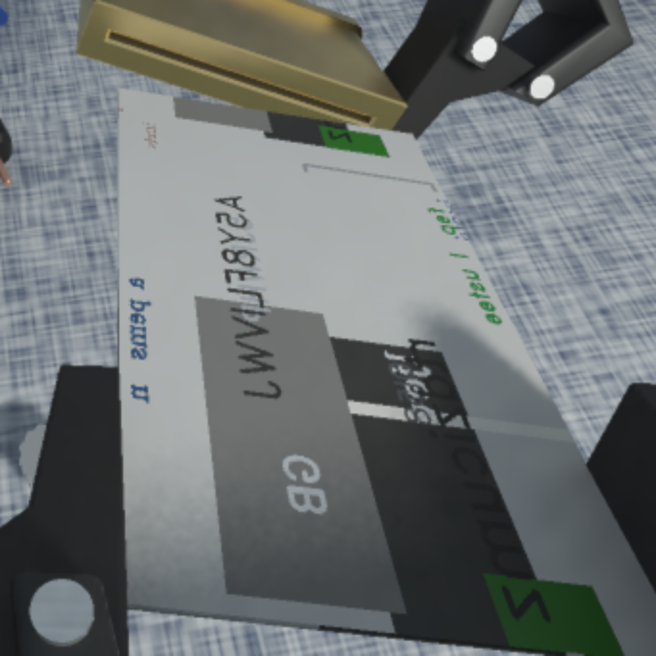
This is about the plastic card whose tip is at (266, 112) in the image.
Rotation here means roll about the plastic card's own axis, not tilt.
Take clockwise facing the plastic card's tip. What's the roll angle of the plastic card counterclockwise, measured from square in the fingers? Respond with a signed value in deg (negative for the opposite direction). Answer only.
8
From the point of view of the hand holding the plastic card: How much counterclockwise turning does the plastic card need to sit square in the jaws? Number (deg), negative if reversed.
8
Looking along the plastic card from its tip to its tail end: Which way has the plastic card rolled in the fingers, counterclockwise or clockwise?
Counterclockwise
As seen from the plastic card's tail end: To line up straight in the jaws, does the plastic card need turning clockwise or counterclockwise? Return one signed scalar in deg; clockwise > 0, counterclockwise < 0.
-8
